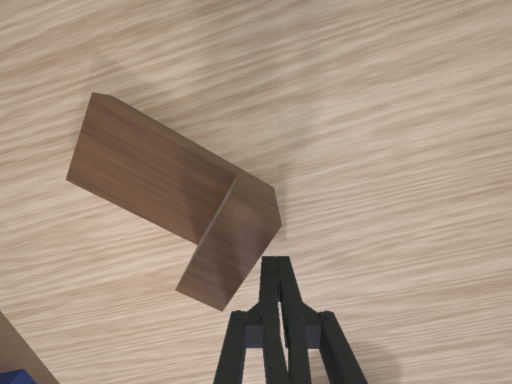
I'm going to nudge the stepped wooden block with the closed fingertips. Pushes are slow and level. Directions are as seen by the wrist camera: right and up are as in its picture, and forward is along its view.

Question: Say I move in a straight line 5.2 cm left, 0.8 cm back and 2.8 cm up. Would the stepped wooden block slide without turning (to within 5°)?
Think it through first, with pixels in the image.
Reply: The push goes from (275, 264) to (199, 227).
In the image, it goes mostly left.
The center of mass is at (193, 201).
The push's line passes below the center of mass.
Pushing left, below the center of mass, turns it clockwise.
Answer: No

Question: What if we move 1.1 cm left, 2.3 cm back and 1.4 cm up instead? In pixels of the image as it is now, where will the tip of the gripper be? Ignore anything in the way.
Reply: (261, 254)
